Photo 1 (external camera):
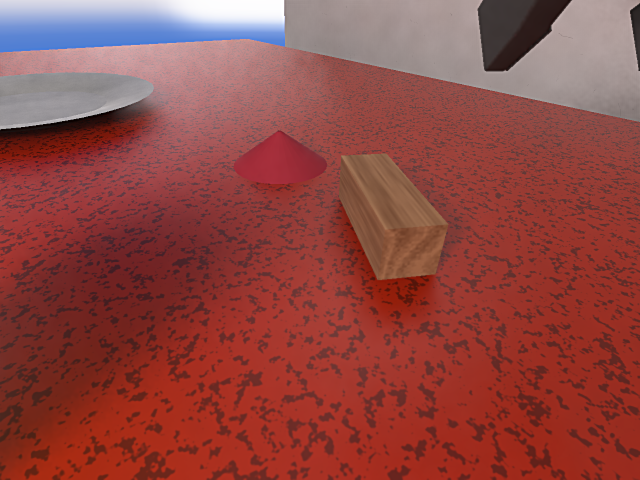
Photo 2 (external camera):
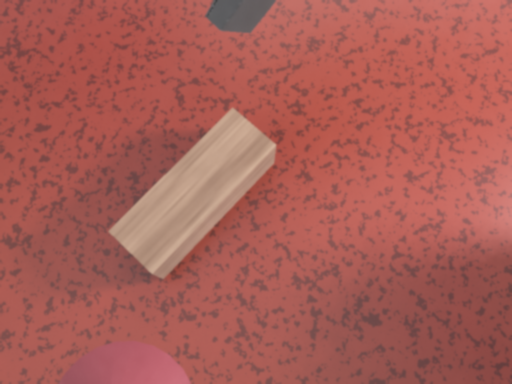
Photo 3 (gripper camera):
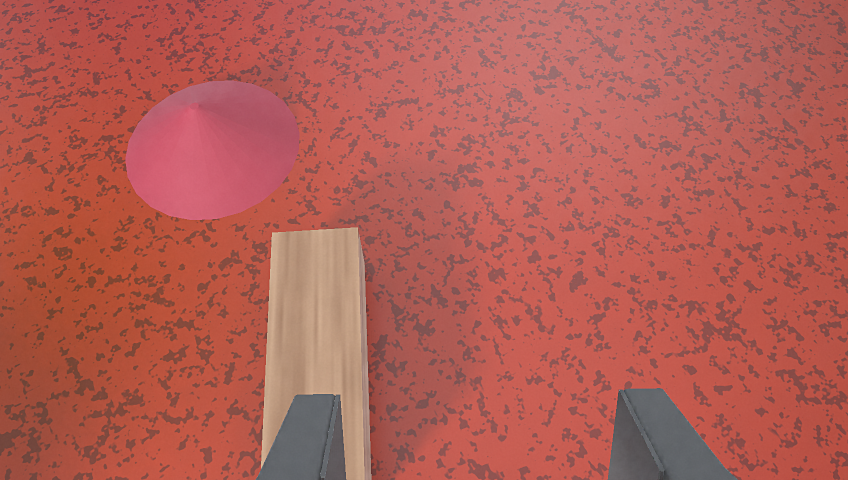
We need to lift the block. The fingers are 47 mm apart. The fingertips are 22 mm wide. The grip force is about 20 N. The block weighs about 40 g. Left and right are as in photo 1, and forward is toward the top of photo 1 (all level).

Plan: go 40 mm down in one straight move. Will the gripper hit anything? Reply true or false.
false
